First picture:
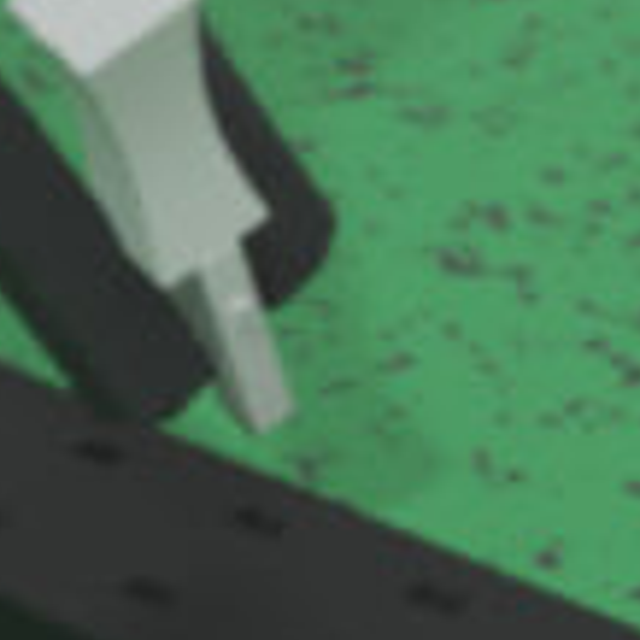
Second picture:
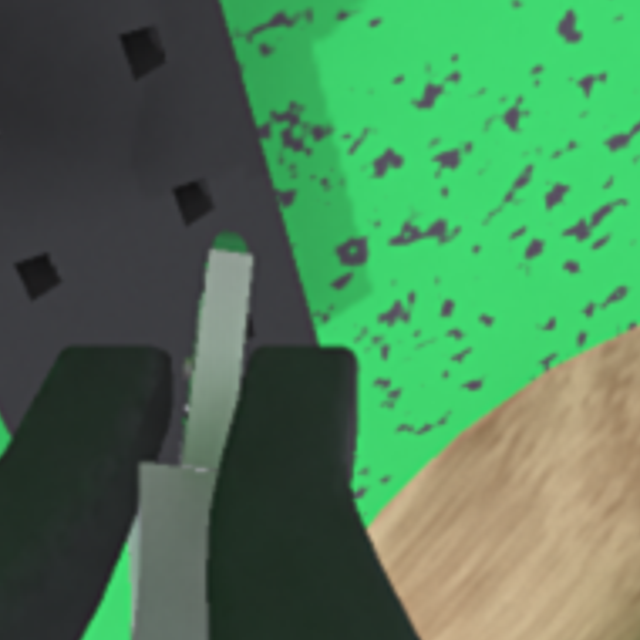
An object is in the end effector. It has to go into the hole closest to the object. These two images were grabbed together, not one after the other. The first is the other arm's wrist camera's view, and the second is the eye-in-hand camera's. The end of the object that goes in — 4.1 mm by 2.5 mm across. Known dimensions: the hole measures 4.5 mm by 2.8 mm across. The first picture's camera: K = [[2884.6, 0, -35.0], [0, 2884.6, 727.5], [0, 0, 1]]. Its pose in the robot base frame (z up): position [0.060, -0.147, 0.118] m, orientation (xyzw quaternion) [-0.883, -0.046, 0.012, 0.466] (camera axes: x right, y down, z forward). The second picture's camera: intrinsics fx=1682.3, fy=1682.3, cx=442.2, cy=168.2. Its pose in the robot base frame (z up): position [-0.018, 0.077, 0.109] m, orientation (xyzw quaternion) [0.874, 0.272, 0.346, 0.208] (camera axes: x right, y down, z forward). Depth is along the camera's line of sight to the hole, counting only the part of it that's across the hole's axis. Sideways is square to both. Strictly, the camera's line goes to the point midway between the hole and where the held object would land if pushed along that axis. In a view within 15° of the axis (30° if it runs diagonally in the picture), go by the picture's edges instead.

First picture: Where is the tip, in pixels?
[254, 428]
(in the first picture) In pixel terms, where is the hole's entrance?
[260, 522]
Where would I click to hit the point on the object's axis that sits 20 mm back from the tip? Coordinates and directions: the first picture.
[192, 255]
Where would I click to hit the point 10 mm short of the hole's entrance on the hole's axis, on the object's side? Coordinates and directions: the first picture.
[271, 402]
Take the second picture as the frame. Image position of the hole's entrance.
[194, 200]
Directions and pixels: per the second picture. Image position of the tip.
[230, 239]
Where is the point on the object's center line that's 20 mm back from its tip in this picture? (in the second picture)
[203, 456]
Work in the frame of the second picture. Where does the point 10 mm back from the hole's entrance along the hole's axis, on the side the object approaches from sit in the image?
[246, 274]
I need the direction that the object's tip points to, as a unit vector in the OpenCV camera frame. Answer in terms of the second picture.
[0.00, -0.71, 0.71]
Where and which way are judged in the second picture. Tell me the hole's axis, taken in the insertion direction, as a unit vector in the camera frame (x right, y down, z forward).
[-0.49, -0.55, 0.67]
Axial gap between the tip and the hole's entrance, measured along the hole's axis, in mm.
7.2 mm
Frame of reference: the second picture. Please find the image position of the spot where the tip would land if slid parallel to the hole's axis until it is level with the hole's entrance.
[193, 186]
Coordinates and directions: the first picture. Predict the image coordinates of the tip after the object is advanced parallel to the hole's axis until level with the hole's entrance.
[247, 514]
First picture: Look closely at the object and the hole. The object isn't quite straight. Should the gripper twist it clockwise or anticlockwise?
anticlockwise
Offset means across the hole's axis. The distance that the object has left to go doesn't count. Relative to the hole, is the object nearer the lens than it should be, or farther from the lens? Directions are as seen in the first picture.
Farther
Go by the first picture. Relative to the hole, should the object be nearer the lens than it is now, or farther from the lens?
Nearer
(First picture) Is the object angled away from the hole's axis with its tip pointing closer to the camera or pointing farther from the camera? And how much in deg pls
26 degrees farther
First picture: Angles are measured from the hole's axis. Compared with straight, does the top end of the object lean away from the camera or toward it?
toward
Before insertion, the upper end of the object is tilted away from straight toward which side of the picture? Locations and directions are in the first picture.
Left
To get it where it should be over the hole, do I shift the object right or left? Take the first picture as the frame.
right
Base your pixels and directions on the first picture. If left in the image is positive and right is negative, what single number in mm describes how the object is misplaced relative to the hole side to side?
+1.0 mm
